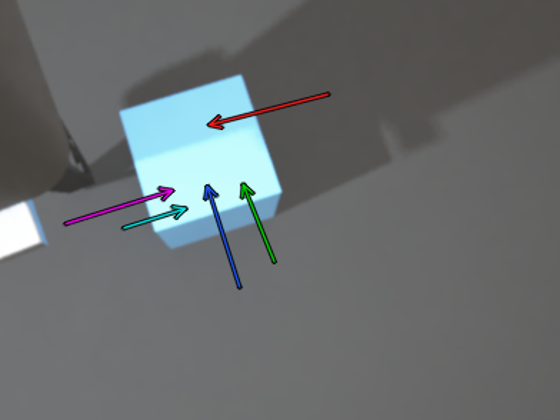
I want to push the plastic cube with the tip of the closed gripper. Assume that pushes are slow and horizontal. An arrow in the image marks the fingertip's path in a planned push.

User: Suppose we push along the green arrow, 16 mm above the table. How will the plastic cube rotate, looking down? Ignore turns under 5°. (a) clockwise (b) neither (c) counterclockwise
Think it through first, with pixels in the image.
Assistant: The push goes from (274, 262) to (243, 184).
In the image, it goes mostly up.
The center of mass is at (203, 168). Projected to the push's height, it's at (204, 174).
The push's line passes right of the center of mass.
Pushing up, right of the center of mass, turns it counterclockwise.
Answer: c
